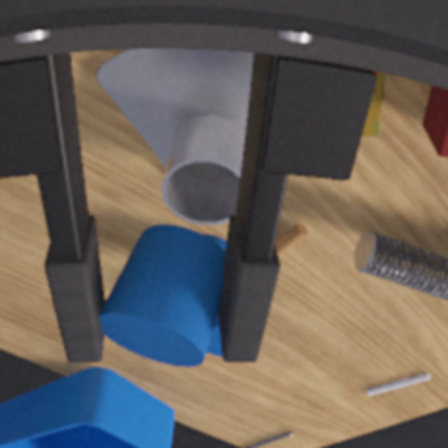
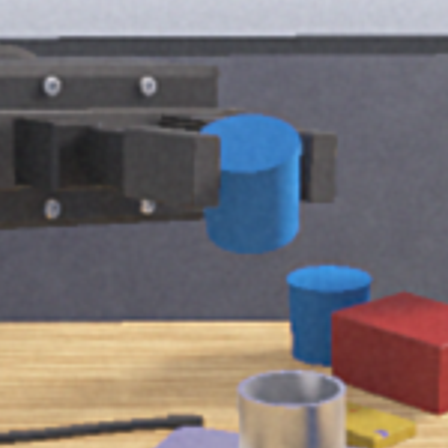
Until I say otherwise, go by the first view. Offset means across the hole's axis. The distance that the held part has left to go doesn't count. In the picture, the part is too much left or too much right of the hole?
Too much left
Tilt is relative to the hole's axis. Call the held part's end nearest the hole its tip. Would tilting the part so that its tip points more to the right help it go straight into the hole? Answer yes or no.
no
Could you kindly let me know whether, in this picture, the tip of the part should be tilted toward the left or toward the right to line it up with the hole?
The tip should be tilted toward the left.
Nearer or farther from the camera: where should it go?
farther
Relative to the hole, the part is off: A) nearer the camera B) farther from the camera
A
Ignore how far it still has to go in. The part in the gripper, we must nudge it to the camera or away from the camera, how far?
Away from the camera, 13.2 mm.
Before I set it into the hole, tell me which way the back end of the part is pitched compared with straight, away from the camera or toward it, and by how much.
Away from the camera by 13.5°
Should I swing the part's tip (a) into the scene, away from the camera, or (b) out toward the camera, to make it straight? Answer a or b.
a
